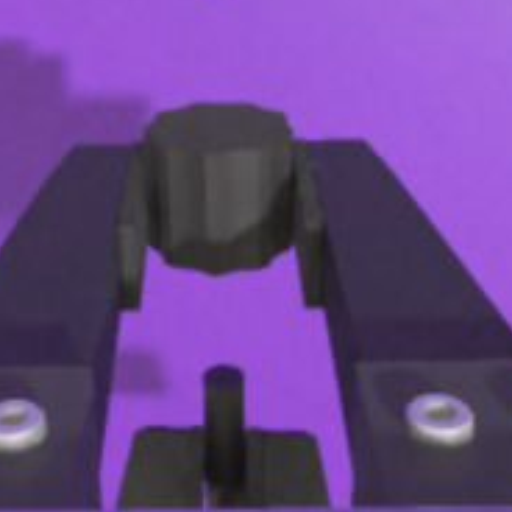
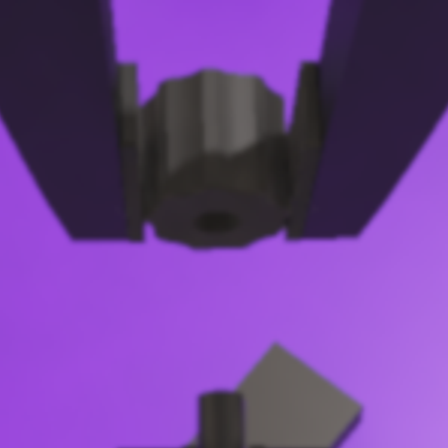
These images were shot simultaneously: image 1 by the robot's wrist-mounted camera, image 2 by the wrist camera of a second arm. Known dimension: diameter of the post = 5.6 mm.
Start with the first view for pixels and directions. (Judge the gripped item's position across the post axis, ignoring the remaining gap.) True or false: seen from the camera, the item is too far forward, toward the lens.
True
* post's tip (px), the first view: (223, 376)
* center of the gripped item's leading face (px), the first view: (220, 242)
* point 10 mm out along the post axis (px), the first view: (222, 309)
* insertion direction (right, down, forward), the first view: [0.03, 0.93, 0.37]
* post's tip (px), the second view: (220, 396)
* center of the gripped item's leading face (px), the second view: (216, 222)
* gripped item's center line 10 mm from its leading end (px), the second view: (214, 146)
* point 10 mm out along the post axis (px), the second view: (218, 316)
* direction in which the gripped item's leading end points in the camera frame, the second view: [0.02, 0.98, -0.22]
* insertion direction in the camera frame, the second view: [0.02, 0.98, -0.22]
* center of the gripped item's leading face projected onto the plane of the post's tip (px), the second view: (220, 389)
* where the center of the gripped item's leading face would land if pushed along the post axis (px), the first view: (223, 388)
